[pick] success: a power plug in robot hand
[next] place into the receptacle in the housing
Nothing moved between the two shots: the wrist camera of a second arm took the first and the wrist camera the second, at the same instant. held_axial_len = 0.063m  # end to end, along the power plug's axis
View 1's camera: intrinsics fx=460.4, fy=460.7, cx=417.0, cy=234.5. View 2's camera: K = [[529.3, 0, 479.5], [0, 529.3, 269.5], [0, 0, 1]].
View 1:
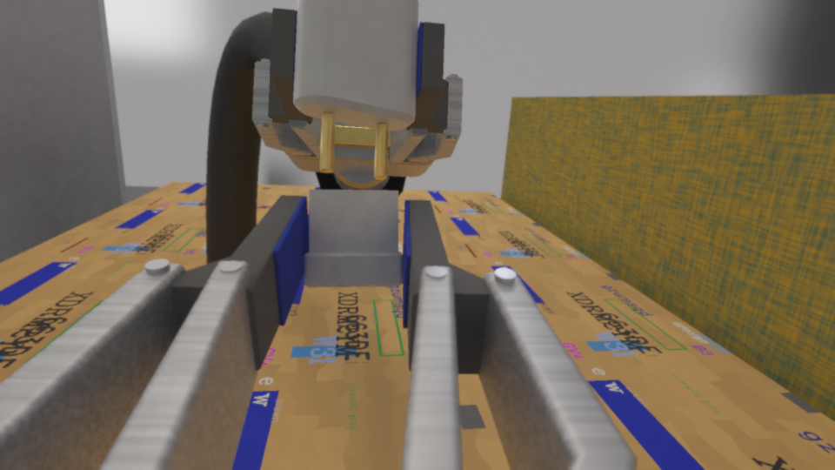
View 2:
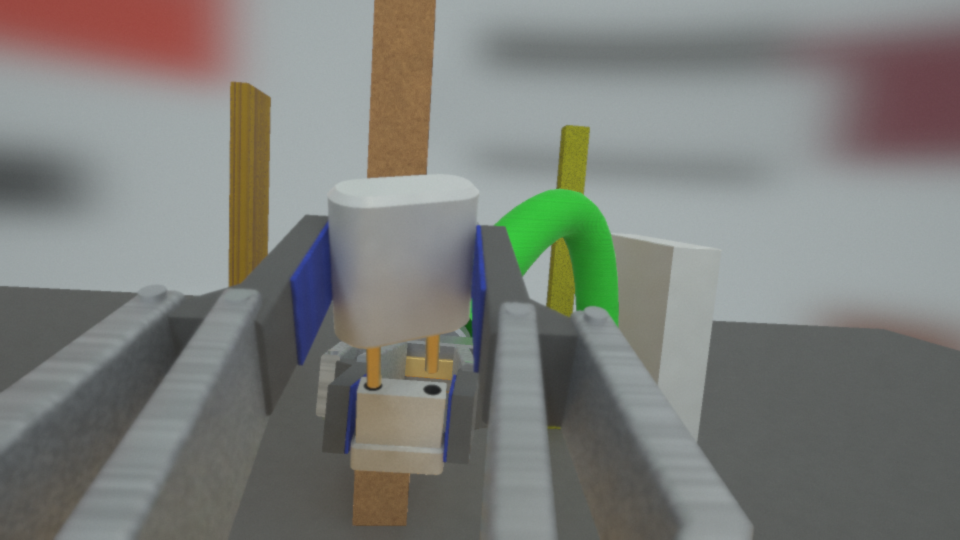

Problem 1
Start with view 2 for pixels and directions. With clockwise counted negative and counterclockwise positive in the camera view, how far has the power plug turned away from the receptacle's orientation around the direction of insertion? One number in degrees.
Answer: +25°
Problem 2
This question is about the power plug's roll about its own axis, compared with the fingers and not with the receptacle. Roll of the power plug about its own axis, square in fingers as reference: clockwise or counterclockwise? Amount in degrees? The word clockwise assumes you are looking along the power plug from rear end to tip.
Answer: 25 degrees counterclockwise
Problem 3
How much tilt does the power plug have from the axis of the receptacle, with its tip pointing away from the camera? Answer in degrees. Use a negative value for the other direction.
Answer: 3
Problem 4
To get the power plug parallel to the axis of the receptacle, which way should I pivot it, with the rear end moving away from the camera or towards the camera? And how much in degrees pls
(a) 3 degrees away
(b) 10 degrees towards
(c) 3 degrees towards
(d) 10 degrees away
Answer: a
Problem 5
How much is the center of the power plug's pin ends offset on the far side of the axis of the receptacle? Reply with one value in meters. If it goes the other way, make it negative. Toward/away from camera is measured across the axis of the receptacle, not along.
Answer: -0.0019
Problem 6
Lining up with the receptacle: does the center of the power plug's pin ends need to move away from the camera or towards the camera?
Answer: Away
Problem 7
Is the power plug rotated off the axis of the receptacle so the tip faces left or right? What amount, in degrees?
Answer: 2 degrees right
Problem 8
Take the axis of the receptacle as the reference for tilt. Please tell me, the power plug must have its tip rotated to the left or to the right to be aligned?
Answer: To the left.
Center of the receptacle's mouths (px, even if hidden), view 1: (354, 190)
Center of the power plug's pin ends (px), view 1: (354, 175)
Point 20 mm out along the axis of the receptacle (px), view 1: (354, 128)
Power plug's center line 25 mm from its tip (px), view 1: (357, 99)
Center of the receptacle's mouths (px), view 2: (402, 387)
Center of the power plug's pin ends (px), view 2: (403, 377)
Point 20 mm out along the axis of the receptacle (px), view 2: (406, 333)
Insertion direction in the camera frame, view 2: [-0.11, 0.92, 0.37]
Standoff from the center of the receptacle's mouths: 0.0052 m
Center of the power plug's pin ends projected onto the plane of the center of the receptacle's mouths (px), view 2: (402, 391)
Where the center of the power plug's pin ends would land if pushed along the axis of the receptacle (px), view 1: (354, 191)
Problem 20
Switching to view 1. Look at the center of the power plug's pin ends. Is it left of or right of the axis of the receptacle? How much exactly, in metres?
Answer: 0.0000 m
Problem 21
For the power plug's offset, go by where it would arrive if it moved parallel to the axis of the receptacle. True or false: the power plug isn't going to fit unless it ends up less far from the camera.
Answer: True
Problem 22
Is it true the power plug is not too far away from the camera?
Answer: No
